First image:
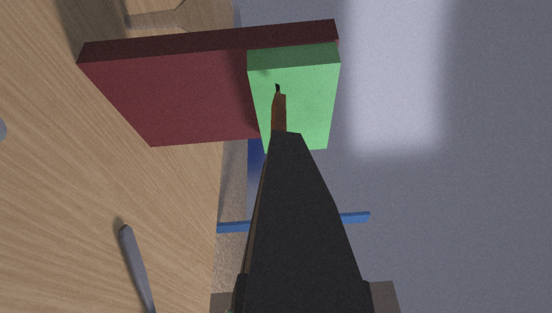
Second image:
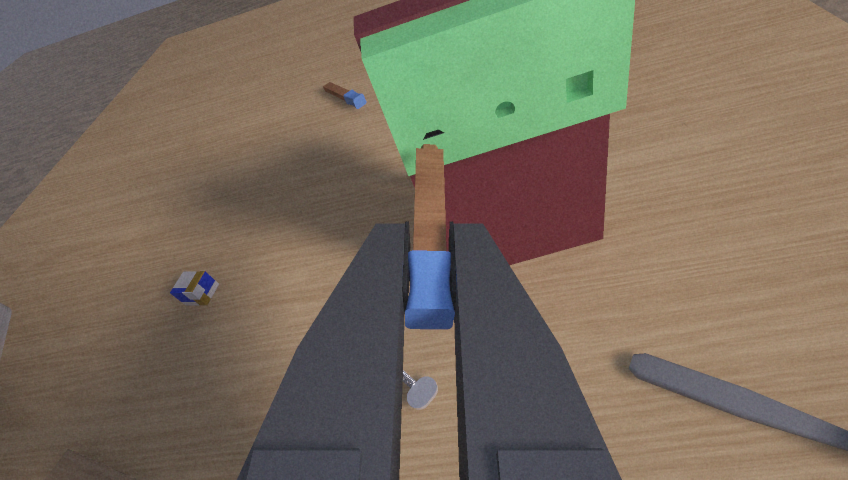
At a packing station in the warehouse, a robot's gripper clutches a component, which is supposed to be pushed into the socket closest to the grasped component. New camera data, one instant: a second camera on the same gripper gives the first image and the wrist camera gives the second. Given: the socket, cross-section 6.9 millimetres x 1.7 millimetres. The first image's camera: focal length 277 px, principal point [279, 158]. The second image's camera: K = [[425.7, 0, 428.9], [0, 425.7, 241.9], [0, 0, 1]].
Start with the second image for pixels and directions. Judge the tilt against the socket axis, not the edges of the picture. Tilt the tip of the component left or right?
Left
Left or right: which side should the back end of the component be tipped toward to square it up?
Right
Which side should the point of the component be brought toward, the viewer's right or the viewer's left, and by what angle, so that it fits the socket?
The viewer's left, 9°
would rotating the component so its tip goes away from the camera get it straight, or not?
yes
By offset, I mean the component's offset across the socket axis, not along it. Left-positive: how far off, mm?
2.1 mm
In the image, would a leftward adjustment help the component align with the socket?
No
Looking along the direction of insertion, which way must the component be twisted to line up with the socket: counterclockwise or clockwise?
counterclockwise
